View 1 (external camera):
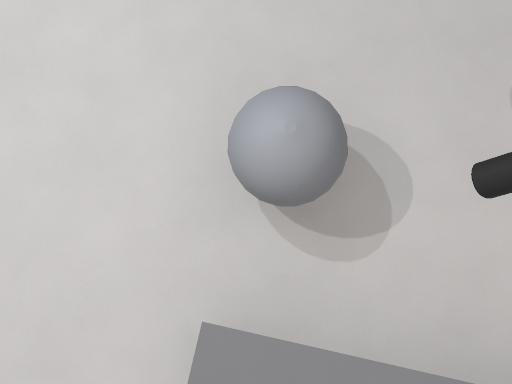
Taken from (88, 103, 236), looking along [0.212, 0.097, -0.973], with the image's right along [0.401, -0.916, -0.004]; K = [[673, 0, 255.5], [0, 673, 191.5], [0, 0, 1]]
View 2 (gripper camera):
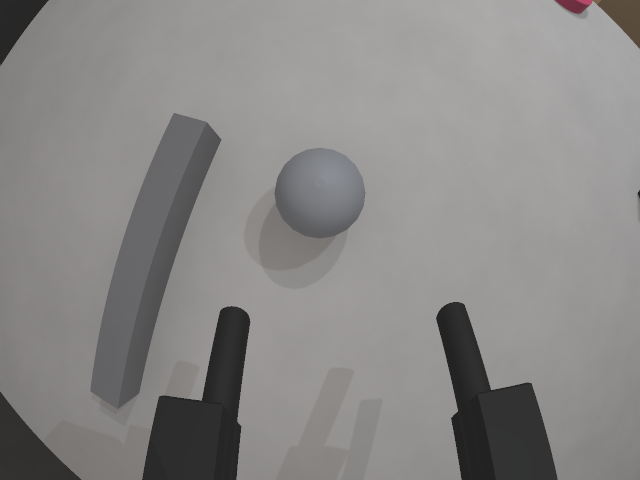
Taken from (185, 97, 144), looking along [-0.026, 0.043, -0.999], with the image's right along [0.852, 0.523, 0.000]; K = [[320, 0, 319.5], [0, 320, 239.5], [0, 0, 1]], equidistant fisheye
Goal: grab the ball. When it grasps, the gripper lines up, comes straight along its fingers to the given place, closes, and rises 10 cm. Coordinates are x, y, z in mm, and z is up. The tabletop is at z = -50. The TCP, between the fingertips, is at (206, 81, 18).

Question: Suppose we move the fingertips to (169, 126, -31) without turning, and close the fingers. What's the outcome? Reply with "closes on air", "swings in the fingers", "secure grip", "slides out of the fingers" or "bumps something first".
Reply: secure grip

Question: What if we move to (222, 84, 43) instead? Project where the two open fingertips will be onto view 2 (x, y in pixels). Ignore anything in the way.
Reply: (280, 349) and (498, 336)

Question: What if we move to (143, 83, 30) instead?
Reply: (122, 230) and (308, 227)

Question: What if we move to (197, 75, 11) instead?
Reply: (229, 314) and (407, 312)

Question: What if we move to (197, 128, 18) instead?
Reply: (292, 205) and (472, 206)
